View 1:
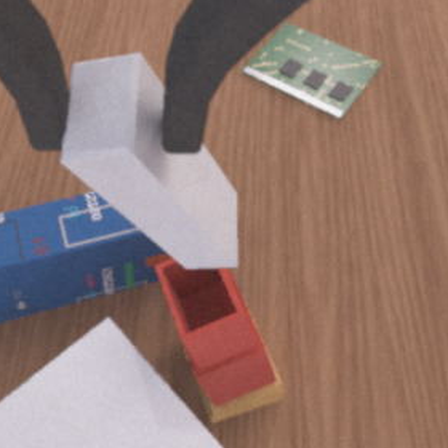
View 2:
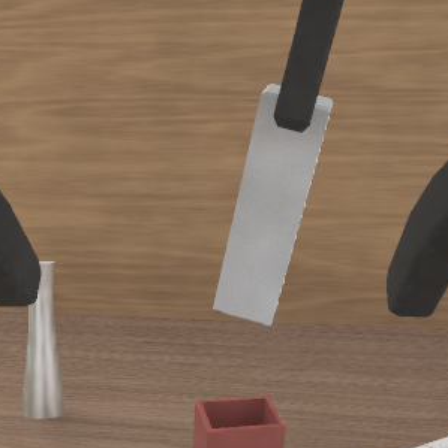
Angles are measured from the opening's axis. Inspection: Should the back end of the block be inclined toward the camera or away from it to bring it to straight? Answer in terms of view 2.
The back end should be inclined 6.8° away from the camera.

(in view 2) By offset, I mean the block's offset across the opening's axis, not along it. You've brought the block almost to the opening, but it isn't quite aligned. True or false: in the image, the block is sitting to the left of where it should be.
True

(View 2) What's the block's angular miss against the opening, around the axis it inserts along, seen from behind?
24.5 degrees clockwise

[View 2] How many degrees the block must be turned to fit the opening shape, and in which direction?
24.5° counterclockwise

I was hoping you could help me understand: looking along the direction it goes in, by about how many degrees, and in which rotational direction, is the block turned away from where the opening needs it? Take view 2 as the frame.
24.5° clockwise

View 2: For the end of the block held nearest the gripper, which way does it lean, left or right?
right

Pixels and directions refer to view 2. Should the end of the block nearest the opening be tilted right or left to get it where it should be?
right

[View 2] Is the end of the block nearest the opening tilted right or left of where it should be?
left

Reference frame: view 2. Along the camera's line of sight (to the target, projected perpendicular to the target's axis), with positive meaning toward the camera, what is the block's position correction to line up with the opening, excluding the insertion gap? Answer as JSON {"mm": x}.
{"mm": 9.6}
